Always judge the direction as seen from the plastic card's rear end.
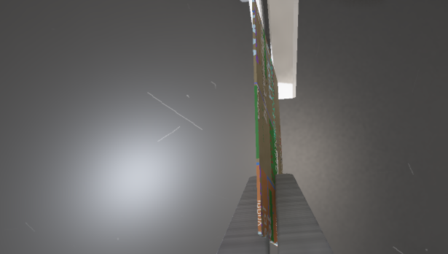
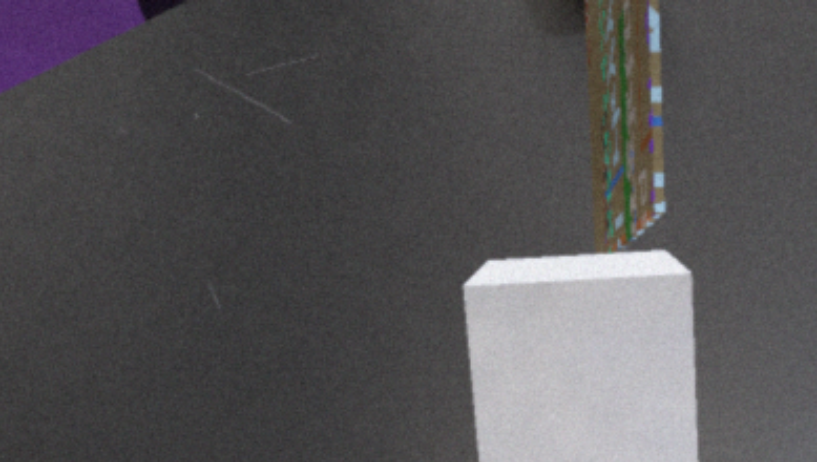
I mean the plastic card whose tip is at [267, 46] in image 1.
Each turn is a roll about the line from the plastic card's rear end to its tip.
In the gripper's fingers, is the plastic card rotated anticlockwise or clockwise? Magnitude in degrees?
anticlockwise, 7.4°
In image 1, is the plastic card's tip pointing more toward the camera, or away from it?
away
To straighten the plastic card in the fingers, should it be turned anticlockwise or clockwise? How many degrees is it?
clockwise, 7.4°
